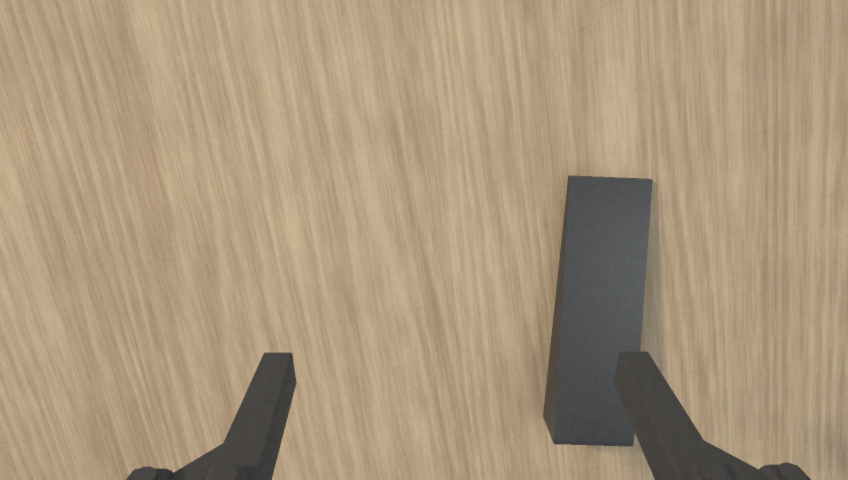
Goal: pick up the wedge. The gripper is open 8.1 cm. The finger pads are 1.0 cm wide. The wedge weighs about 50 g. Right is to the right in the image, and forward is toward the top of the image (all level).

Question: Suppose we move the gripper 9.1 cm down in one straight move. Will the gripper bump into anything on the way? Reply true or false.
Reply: false

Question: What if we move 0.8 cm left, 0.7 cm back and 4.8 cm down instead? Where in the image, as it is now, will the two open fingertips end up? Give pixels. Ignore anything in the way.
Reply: (300, 321) and (542, 320)

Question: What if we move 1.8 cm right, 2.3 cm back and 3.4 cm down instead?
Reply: (377, 386) and (631, 385)

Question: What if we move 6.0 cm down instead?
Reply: (329, 289) and (559, 289)
